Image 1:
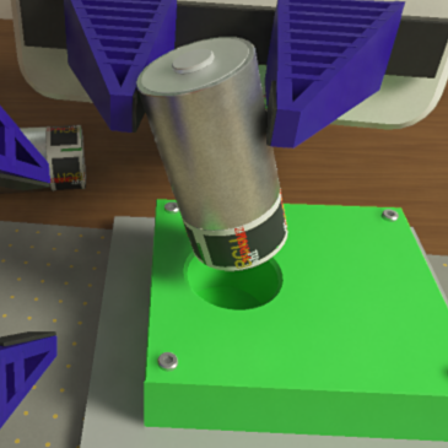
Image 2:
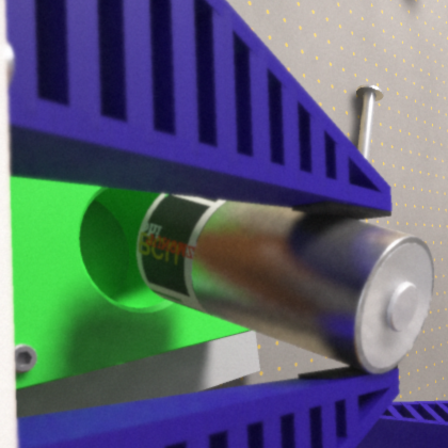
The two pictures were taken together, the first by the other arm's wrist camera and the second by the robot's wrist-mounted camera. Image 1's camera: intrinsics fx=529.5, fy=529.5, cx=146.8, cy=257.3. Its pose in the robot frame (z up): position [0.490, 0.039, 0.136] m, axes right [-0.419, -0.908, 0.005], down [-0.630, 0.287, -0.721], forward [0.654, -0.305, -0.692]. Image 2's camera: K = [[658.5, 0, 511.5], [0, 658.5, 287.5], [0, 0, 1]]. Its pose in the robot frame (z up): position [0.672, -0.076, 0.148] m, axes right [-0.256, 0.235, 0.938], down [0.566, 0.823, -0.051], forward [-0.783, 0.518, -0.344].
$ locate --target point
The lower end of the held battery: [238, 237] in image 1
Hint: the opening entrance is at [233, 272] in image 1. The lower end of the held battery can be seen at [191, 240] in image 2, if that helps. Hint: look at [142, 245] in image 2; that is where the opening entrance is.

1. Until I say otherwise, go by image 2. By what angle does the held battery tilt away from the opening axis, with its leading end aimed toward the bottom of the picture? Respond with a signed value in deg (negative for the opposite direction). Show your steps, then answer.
Leading end at [191, 240]
50 mm back along its center line: [399, 306]
If it were straight, that would be at [406, 219]
The difference has a component of 85.5 px toward the bottom of the picture
At about 5.55 px/mm, that's 85.5 / 5.55 = 15.4 mm
Its tail end leans asin(15.4 / 50) = 18° that way, so its leading end points toward the top of the picture
Final answer: -18

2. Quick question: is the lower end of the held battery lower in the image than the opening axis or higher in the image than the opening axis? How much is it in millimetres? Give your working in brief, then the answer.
Leading end at [191, 240], opening at [142, 245]
Gap along the axis ≈ 13.6 mm
Pushed straight in, it lands at [142, 245]
Its miss has a component of 0.1 px toward the top of the picture
Scale that way ≈ 4.75 px/mm
Offset = 0.1 / 4.75 = 0.0 mm
Final answer: 0.0 mm
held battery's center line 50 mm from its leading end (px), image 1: [193, 64]
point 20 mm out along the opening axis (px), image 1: [241, 219]
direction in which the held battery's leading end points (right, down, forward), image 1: [0.30, 0.72, 0.63]
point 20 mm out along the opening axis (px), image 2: [216, 238]
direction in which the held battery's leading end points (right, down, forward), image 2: [-0.91, -0.26, 0.32]
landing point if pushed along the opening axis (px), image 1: [233, 272]
